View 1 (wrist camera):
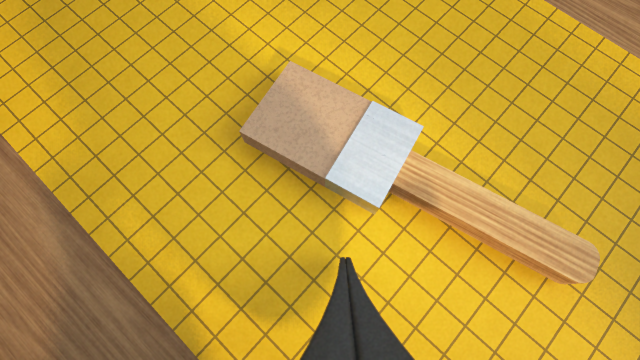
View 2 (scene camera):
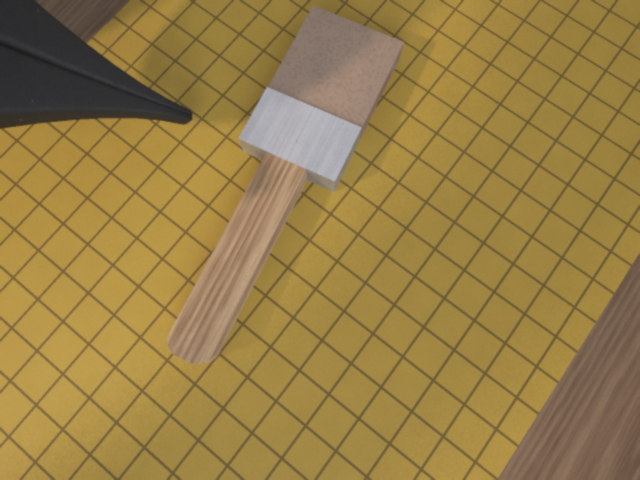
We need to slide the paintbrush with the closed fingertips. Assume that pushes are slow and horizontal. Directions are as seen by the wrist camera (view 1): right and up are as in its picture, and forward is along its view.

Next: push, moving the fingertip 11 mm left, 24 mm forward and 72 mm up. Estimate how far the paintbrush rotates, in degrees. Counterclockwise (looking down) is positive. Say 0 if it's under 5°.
-22

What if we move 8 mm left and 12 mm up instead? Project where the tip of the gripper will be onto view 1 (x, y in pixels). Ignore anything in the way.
(325, 232)

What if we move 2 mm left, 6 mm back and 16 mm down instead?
(341, 307)
